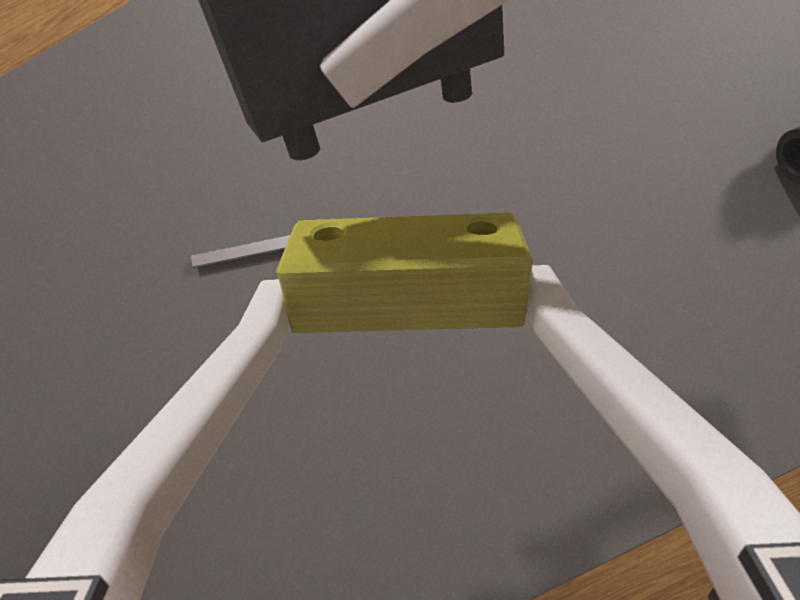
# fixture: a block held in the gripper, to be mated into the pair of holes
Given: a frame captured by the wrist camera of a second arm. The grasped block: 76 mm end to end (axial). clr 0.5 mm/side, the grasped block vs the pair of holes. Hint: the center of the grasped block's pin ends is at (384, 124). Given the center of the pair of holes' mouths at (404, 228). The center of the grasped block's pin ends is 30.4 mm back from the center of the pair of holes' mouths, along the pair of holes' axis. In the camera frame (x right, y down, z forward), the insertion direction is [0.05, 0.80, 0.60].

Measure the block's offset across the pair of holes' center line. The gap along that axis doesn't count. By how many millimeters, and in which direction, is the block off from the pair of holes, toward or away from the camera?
4 mm away from the camera
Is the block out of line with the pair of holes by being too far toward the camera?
No
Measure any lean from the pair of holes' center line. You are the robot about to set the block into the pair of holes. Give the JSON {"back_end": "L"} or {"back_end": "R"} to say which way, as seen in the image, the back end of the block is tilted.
{"back_end": "L"}
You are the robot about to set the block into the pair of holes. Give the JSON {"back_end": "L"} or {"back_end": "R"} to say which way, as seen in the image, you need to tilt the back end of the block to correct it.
{"back_end": "R"}
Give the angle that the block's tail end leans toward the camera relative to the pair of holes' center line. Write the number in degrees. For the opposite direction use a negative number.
+4
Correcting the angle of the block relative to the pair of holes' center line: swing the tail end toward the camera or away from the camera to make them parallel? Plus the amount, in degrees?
away, 4 degrees
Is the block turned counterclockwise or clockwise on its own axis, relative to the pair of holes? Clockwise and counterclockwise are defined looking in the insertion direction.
counterclockwise
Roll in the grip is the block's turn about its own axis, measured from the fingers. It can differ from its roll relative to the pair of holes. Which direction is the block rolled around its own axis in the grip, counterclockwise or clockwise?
counterclockwise
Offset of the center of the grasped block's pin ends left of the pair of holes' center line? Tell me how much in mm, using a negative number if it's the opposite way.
+4
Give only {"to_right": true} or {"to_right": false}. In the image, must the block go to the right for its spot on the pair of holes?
{"to_right": true}
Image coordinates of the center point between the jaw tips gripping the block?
(346, 59)
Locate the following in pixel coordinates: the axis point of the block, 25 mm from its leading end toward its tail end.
(363, 25)
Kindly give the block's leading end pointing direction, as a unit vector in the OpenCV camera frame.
[0.18, 0.75, 0.64]
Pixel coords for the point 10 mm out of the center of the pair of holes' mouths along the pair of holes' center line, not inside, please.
(403, 198)
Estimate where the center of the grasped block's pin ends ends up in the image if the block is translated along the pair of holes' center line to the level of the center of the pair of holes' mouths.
(391, 222)
